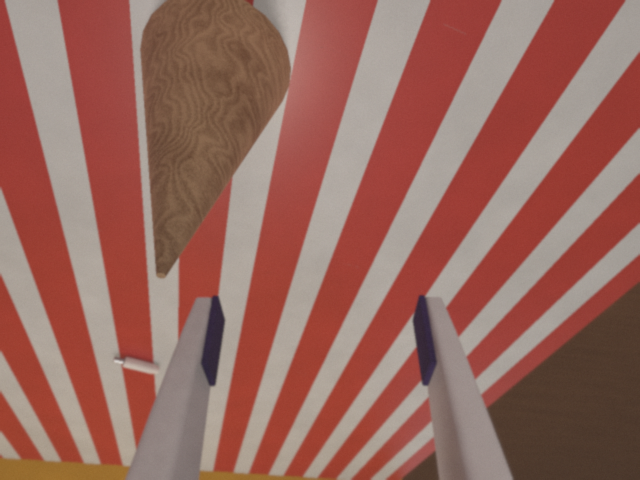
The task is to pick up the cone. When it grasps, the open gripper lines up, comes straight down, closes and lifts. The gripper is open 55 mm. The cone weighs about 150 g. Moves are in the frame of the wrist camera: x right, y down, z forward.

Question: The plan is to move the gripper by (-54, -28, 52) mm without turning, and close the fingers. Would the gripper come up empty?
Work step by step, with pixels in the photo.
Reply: Open fingertips: (110, 217) and (250, 216)
Their height above the table: 114 mm
Way in: clear.
The fingers overlap it by 29 mm from their tips.
Width at the pads: 18 mm
Once gripped, the pads press on it about 15° from head-on.
Weight: about 150 g
Center of mass: (206, 106), 0 mm horizontally from the middle of where it's gripped
The pads can hold that.
Answer: No.
